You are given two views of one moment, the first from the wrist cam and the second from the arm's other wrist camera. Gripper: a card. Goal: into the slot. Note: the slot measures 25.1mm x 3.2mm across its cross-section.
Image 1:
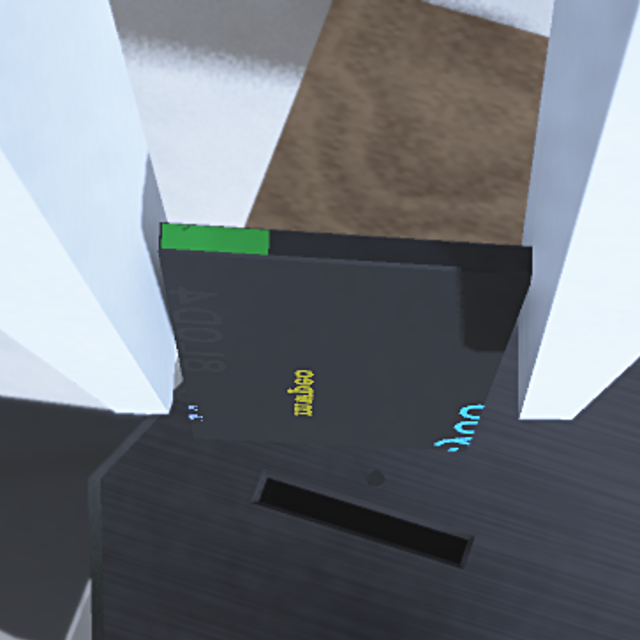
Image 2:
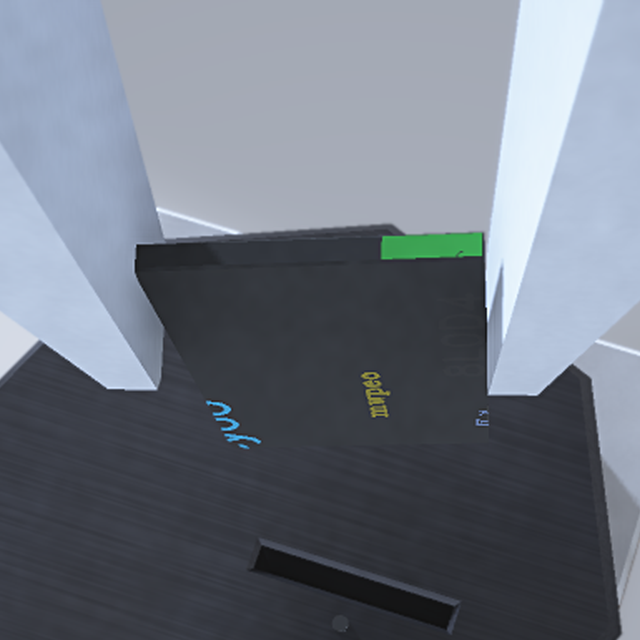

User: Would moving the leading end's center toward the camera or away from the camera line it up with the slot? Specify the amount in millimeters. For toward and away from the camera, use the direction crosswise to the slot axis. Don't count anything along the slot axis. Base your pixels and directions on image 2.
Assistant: toward, 5 mm

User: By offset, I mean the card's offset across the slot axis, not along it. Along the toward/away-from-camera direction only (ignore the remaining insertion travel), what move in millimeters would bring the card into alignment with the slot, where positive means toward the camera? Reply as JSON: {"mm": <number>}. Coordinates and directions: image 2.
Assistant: {"mm": 5}

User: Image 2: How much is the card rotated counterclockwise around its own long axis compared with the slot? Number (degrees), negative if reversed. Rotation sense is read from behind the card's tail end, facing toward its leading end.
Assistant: 17

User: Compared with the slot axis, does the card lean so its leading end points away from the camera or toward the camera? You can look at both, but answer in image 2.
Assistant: toward

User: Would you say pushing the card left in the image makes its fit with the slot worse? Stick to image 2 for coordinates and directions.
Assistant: No

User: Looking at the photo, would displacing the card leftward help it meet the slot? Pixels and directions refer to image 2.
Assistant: Yes
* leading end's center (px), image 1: (331, 434)
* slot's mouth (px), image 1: (362, 518)
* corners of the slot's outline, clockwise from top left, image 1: (266, 475), (468, 538), (460, 562), (257, 499)
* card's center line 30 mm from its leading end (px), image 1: (347, 263)
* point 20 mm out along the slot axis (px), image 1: (356, 454)
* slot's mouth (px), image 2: (353, 585)
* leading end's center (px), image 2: (359, 435)
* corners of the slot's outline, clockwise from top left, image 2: (261, 543), (454, 604), (447, 628), (252, 566)
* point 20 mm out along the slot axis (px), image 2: (348, 538)
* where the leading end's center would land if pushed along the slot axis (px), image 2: (365, 547)
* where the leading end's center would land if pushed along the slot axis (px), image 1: (350, 558)

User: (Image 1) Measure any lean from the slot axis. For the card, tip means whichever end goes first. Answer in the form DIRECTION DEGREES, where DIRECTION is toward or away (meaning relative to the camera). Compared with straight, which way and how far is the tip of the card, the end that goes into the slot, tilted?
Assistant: away 2

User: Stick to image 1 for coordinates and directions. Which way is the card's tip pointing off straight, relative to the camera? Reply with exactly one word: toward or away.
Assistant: away
